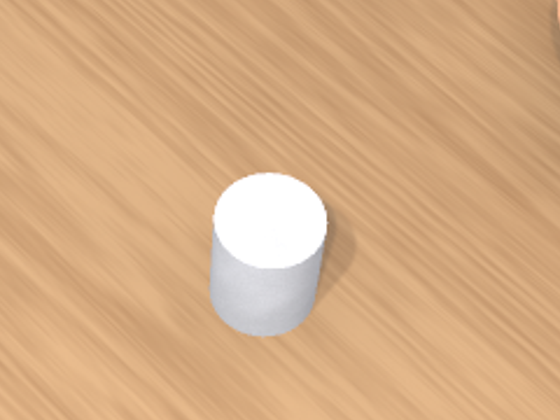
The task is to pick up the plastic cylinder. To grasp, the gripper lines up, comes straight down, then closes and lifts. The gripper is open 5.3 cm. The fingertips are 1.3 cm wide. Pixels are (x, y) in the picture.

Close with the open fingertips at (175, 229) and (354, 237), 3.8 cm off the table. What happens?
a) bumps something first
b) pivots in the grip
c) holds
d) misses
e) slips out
c
